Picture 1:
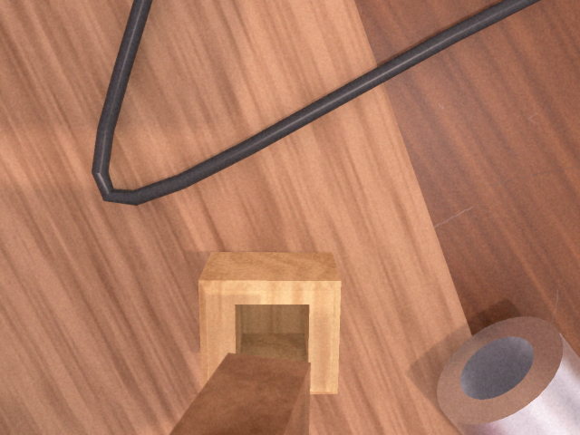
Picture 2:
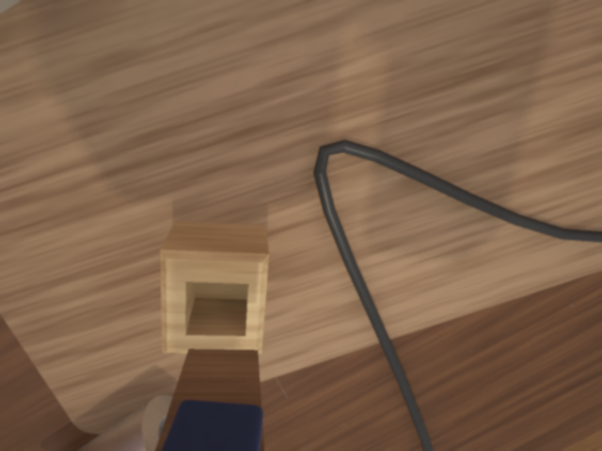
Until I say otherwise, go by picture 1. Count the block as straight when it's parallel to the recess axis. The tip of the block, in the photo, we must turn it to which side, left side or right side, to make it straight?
left
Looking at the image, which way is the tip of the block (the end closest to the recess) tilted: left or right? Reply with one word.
right
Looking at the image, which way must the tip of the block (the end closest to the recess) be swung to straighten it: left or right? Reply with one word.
left
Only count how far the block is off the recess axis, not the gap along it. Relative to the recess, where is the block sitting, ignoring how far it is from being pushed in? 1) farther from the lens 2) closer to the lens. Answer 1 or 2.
2
